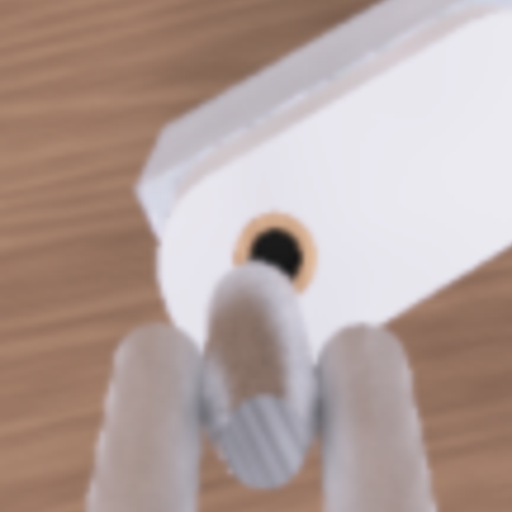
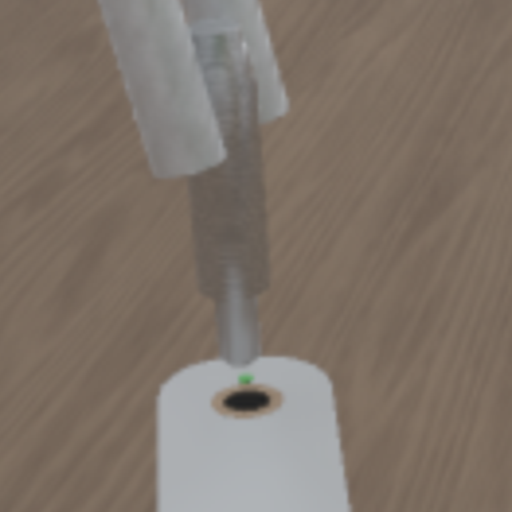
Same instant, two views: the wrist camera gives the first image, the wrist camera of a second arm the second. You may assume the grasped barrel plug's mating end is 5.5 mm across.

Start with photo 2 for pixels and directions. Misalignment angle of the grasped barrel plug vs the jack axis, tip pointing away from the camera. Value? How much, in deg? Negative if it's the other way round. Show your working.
Tip at (240, 359)
30 mm back along its center line: (222, 145)
If it were straight, that would be at (225, 144)
The difference has a component of 1.4 px closer to the camera
At about 2.92 px/mm, that's 1.4 / 2.92 = 0.5 mm
Its rear end leans asin(0.5 / 30) = 1° that way, so its tip points farther from the camera
Final answer: 1
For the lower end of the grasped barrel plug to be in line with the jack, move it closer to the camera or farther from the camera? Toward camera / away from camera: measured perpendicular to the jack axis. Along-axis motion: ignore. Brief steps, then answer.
Photo 2: tip at (240, 359), jack at (247, 401)
Photo 1: tip at (251, 287), jack at (275, 257)
Let g be the gap along the axis, d the offset away from photo 2's camera, and s the offset to the right in photo 2
s ≈ -0.5 mm
In photo 2 it looks 5.4 mm out along the axis: 0.88 g + 0.47 d = 5.4
In photo 1 it looks -2.8 mm across the axis (right is positive): -0.92 d - 0.4 s = -2.8
Solving: g = 4.4 mm, d = 3.3 mm
Final answer: closer
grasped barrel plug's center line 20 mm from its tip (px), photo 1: (256, 341)
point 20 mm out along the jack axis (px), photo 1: (279, 305)
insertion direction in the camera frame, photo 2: [0.06, 0.88, 0.46]
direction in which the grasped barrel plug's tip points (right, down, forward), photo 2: [0.07, 0.88, 0.48]
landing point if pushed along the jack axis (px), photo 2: (242, 389)
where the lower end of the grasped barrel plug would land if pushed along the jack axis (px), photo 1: (251, 277)
